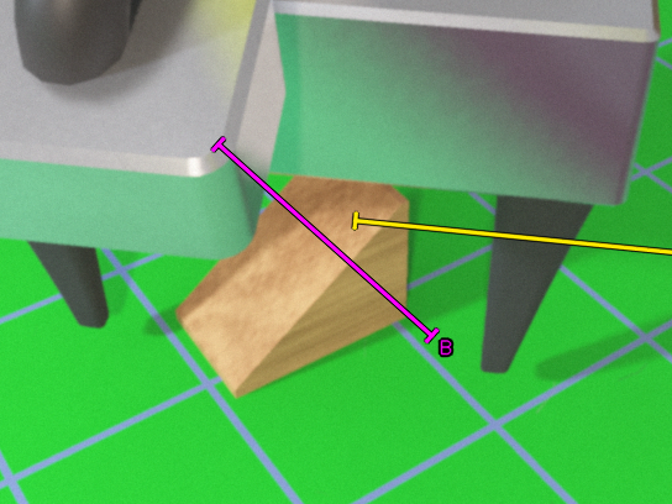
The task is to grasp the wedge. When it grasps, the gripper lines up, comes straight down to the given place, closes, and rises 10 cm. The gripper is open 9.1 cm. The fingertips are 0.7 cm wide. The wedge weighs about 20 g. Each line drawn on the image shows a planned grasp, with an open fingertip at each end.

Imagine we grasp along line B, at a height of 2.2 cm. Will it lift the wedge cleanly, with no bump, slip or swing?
Yes.
